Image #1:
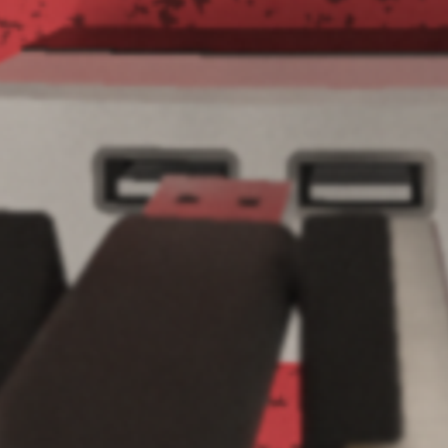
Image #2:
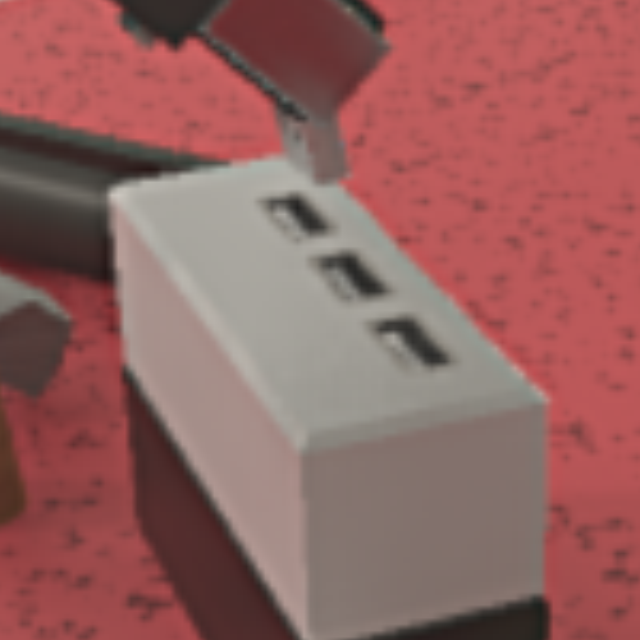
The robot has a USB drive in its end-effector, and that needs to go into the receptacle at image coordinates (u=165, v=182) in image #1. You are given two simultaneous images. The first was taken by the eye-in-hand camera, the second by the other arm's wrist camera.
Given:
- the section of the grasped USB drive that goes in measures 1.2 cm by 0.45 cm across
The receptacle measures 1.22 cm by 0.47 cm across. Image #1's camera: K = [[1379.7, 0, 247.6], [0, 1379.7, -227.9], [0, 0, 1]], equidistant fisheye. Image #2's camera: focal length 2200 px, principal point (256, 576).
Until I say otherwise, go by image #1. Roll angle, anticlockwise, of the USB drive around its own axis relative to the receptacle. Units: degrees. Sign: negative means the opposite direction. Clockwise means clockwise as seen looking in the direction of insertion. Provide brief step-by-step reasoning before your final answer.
Across its tip, its midline runs from (164, 197) to (296, 203)
Matched to the receptacle, that would run from (164, 197) to (296, 203)
So it's rolled about 0°
Final answer: 0
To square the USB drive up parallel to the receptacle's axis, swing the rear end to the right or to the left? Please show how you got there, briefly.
Tip at (229, 200)
30 mm back along its center line: (158, 355)
If it were straight, that would be at (188, 296)
The difference has a component of 31.9 px to the left
At about 14.3 px/mm, that's 31.9 / 14.3 = 2.2 mm
Its rear end leans asin(2.2 / 30) = 4° that way, so its tip points to the right
Final answer: right
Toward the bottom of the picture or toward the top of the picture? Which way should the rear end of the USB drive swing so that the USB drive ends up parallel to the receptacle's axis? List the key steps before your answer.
Tip at (229, 200)
30 mm back along its center line: (158, 355)
If it were straight, that would be at (188, 296)
The difference has a component of 61.8 px toward the bottom of the picture
At about 13.33 px/mm, that's 61.8 / 13.33 = 4.6 mm
Its rear end leans asin(4.6 / 30) = 9° that way, so its tip points toward the top of the picture
Final answer: up
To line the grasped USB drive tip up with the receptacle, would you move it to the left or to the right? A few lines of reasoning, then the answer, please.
Tip at (229, 200), receptacle at (165, 182)
Gap along the axis ≈ 9.0 mm
Pushed straight in, it lands at (238, 179)
Its miss has a component of 73.0 px to the right
Scale that way ≈ 10.29 px/mm
Offset = 73.0 / 10.29 = 7.1 mm
Final answer: left
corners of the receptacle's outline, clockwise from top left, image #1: (103, 156), (228, 160), (228, 207), (104, 203)
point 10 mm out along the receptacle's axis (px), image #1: (150, 205)
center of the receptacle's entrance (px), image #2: (297, 216)
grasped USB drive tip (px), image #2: (317, 168)
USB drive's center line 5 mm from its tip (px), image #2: (309, 129)
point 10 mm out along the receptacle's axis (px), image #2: (294, 140)
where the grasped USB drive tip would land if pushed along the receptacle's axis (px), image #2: (320, 237)
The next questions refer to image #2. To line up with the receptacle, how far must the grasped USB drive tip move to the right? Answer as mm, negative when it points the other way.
-2.7
